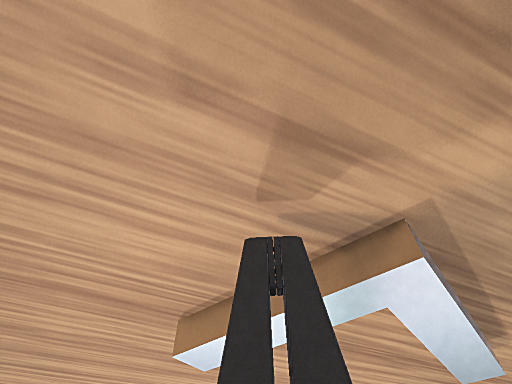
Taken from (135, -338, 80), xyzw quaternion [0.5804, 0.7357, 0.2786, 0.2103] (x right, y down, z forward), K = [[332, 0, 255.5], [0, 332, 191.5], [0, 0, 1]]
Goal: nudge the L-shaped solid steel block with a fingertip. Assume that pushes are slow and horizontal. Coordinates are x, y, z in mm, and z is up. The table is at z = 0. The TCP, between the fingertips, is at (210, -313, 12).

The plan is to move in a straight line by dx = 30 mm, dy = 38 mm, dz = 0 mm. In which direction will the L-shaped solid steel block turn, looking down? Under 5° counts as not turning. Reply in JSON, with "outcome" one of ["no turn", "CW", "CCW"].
{"outcome": "no turn"}
